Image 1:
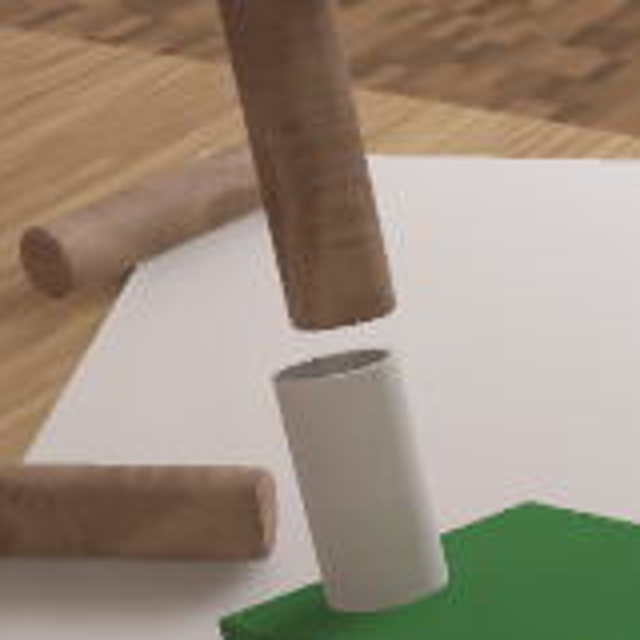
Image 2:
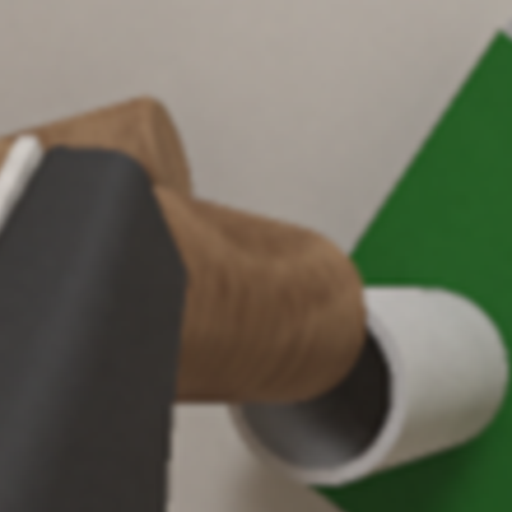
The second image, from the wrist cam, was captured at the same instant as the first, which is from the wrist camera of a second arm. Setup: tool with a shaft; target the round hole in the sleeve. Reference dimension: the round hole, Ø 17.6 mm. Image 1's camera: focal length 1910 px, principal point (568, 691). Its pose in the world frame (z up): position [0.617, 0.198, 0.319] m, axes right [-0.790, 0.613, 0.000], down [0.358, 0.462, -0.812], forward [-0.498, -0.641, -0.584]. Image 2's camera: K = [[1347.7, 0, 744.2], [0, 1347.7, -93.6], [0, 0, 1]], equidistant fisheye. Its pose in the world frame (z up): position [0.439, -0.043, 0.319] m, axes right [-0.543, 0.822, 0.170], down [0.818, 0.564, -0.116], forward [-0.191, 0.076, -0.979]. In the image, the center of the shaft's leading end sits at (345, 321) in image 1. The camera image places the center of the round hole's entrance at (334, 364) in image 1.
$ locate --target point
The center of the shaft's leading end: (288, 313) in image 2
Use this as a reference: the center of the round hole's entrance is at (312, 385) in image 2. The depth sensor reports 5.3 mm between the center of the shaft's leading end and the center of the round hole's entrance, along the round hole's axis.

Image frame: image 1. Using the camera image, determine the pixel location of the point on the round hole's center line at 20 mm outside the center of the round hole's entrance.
(305, 239)
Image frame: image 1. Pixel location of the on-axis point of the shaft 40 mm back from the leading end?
(289, 64)
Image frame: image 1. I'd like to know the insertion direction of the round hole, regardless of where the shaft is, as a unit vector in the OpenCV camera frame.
[0.18, 0.91, 0.36]
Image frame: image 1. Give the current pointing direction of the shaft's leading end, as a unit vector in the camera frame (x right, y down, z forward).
[0.18, 0.93, 0.32]
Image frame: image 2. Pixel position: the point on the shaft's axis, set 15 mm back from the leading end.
(218, 305)
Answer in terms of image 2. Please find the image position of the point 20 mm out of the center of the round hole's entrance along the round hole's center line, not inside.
(224, 396)
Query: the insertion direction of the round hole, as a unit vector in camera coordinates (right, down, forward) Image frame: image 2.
[0.09, 0.28, 0.96]
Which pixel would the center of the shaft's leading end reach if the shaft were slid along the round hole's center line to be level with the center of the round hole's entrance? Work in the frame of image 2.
(309, 313)
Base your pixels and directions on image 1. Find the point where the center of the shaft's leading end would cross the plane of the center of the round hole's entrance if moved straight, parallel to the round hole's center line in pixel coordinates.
(352, 353)
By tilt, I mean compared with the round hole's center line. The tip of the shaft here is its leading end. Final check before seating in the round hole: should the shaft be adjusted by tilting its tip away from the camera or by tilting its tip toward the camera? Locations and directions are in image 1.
It should be adjusted by tilting its tip 2° away from the camera.
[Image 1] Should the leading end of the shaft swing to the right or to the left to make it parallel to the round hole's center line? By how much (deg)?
right, 1°
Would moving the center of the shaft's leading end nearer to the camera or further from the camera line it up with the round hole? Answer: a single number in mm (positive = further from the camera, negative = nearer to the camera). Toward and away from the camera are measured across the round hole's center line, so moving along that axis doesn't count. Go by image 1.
-7
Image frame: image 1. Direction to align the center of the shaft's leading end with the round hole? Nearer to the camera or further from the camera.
nearer
